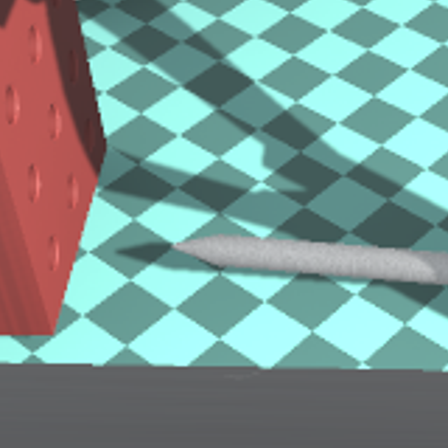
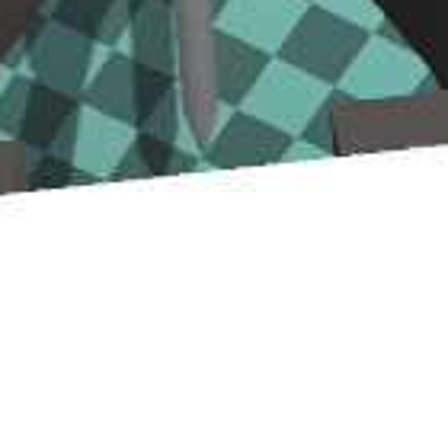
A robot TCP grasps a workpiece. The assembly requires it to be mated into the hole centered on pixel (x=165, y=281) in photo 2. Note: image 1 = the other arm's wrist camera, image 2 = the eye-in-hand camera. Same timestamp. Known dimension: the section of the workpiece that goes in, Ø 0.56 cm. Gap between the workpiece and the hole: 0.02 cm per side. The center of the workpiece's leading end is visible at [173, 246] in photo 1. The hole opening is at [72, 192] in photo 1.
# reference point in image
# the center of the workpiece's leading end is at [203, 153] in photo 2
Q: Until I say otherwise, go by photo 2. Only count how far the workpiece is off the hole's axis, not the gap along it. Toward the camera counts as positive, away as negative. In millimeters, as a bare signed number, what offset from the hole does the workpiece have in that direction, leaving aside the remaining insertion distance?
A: -4.0

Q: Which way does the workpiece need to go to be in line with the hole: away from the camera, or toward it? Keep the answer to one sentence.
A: It needs to go toward the camera.

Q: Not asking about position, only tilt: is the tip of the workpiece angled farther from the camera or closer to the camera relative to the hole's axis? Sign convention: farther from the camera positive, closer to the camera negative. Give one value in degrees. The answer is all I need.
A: -1.8

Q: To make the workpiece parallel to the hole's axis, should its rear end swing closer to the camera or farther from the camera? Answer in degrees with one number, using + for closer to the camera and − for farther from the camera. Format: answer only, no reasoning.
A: 1.8
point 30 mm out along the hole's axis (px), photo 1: [235, 194]
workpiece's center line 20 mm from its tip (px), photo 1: [283, 255]
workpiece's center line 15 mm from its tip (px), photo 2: [197, 70]
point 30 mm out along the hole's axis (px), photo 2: [139, 124]
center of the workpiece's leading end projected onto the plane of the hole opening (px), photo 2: [218, 251]
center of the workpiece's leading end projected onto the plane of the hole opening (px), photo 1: [67, 244]
